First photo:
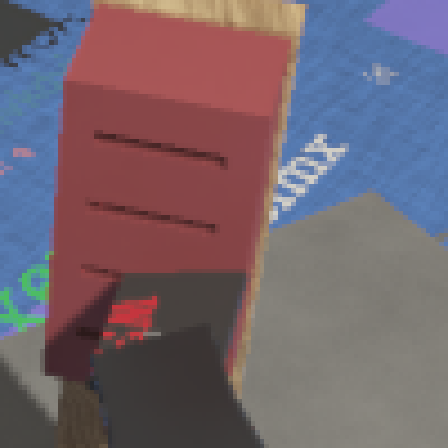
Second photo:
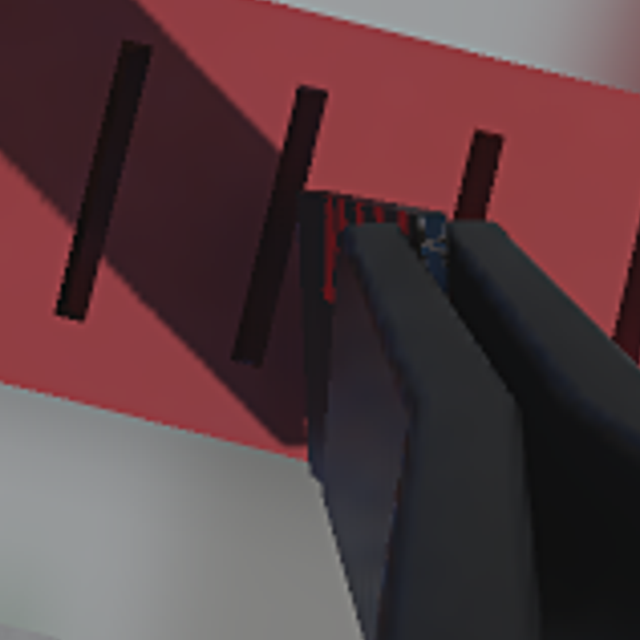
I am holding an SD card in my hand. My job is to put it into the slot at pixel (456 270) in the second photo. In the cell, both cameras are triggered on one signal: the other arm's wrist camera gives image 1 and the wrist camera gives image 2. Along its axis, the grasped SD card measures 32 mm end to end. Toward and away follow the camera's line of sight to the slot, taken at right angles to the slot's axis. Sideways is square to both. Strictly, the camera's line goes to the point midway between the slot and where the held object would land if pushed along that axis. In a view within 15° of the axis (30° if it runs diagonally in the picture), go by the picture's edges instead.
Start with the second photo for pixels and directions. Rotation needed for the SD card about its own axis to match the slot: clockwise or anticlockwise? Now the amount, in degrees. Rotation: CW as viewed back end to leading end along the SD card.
clockwise, 16°
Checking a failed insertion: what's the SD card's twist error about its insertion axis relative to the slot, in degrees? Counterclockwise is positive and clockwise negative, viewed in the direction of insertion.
16°
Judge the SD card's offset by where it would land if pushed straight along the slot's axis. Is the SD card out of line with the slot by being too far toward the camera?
Yes
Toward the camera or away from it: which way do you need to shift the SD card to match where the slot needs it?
Away
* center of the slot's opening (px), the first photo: (151, 218)
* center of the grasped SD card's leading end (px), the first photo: (186, 275)
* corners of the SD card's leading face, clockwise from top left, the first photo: (124, 272), (246, 269), (248, 278), (126, 281)
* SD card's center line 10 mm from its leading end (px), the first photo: (175, 308)
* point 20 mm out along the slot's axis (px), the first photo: (129, 283)
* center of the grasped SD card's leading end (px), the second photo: (314, 330)
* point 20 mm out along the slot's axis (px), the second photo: (550, 297)
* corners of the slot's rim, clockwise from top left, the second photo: (474, 127), (505, 135), (438, 413), (407, 405)
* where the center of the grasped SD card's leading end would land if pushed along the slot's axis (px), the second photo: (311, 329)
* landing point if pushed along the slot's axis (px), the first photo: (187, 272)
